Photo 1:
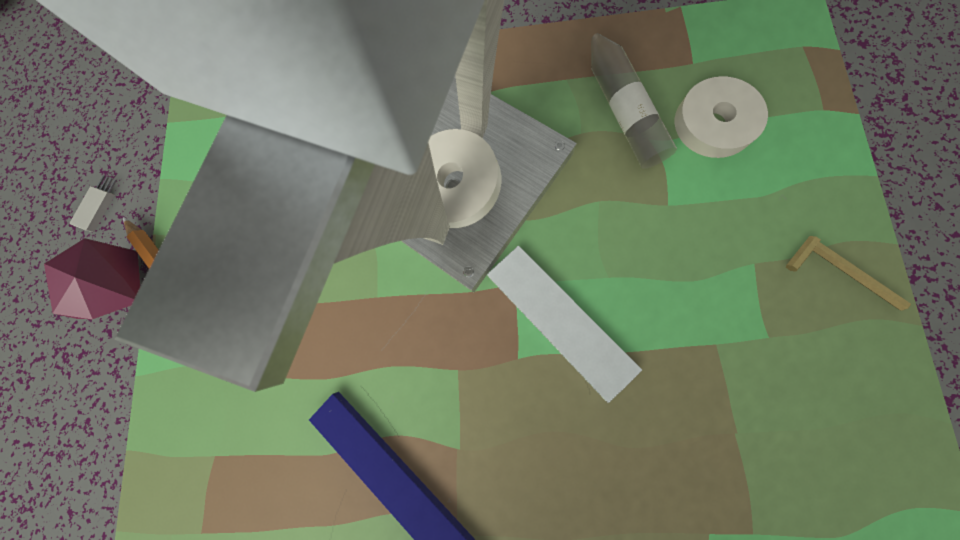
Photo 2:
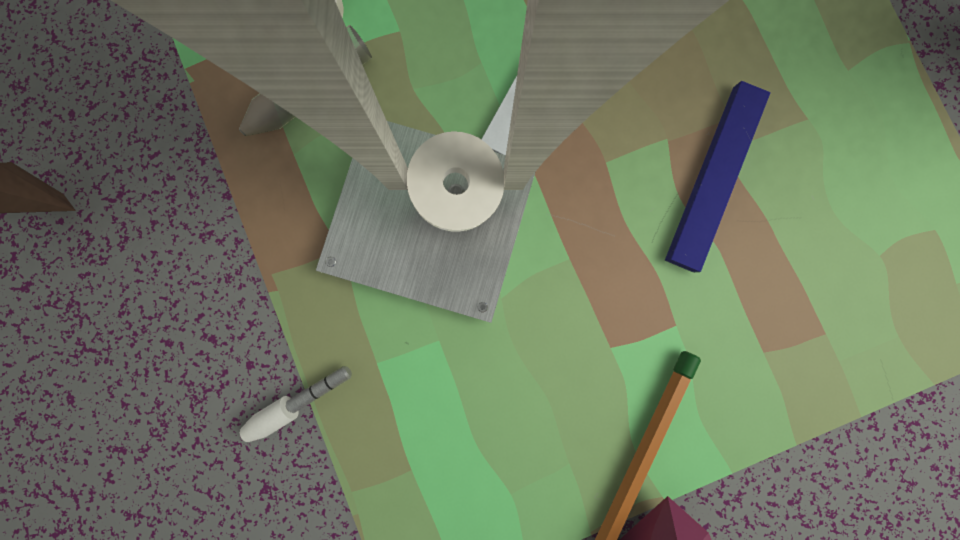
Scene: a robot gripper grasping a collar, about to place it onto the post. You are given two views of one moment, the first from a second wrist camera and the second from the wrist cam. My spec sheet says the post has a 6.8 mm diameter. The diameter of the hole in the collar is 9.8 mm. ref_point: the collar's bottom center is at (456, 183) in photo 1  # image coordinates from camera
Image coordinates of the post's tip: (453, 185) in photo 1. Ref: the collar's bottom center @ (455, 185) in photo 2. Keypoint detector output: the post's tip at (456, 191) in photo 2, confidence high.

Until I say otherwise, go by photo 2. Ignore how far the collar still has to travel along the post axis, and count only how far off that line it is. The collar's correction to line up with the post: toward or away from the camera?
Toward

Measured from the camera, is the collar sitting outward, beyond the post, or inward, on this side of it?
Outward

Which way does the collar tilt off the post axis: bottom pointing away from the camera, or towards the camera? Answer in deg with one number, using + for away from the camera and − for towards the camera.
7

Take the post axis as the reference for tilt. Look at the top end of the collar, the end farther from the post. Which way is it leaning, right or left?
Right
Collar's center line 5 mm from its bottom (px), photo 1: (452, 178)
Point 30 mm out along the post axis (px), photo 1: (437, 144)
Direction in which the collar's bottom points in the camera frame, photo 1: [0.22, 0.12, 0.97]
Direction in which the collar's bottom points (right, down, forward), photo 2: [-0.11, -0.04, 0.99]
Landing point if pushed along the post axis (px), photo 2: (455, 187)
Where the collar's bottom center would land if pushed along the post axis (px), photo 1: (457, 186)
